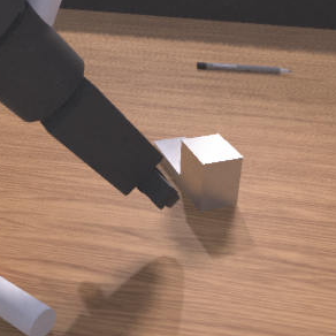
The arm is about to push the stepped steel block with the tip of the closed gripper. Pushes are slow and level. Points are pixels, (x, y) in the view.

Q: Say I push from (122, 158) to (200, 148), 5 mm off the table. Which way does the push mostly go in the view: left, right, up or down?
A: right

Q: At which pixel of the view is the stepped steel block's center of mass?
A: (201, 168)

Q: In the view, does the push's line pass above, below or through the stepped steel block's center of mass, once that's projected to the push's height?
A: Above it

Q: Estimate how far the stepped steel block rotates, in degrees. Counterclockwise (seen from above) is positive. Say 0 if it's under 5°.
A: -34
